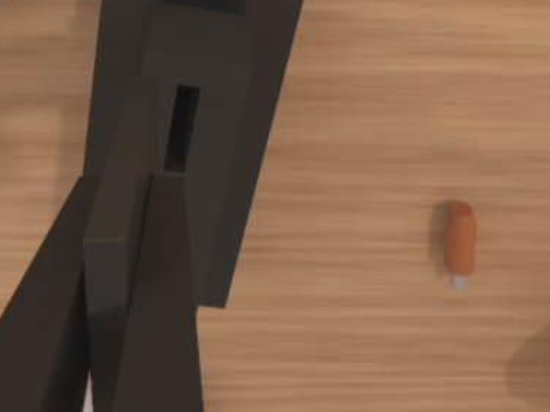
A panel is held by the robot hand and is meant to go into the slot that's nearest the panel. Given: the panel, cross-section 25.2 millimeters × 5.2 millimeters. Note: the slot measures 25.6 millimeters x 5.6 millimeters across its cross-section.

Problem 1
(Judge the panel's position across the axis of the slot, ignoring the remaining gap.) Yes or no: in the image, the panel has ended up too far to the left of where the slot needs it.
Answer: Yes
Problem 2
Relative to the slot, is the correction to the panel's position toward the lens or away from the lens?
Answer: Away from the lens
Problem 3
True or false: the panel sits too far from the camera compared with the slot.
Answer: False
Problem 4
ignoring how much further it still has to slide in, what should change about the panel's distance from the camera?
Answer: make it farther
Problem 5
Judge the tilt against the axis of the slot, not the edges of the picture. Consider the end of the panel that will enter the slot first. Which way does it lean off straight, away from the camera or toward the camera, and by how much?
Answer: Away from the camera, 10°
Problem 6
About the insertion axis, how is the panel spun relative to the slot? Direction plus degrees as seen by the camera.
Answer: CCW 10°
